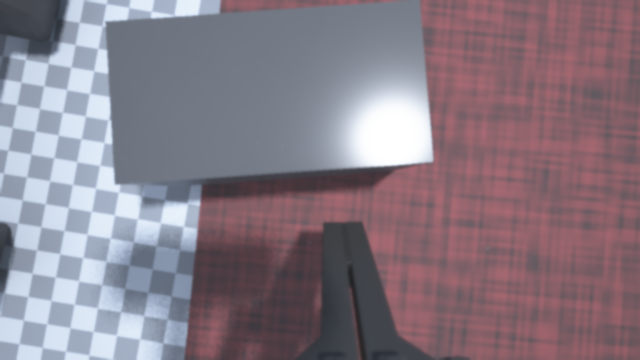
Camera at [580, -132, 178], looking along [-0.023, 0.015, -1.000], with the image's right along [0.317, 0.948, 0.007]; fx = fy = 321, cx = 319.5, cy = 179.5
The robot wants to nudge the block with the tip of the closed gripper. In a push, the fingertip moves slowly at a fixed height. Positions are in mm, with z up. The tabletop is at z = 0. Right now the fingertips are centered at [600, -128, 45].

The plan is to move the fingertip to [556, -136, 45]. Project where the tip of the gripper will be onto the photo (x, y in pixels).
[291, 137]

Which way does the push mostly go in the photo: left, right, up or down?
up

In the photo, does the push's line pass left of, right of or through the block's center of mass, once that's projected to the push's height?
Through it

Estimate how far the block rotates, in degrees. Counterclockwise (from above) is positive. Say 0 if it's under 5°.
0

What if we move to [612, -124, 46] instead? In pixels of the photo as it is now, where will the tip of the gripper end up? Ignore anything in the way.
[362, 257]

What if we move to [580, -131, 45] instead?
[320, 188]

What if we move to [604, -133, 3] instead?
[330, 231]

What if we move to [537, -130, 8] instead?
[296, 110]

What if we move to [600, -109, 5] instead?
[370, 210]
